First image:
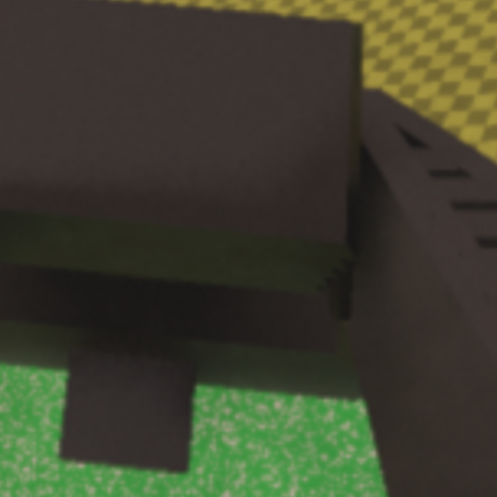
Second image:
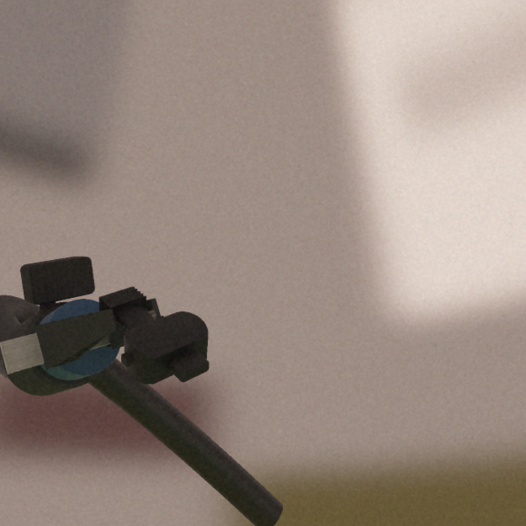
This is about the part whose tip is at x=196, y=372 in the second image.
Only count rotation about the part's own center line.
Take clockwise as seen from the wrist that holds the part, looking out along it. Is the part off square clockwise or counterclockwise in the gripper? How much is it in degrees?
6 degrees clockwise
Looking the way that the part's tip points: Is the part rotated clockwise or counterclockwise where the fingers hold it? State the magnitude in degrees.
6 degrees clockwise
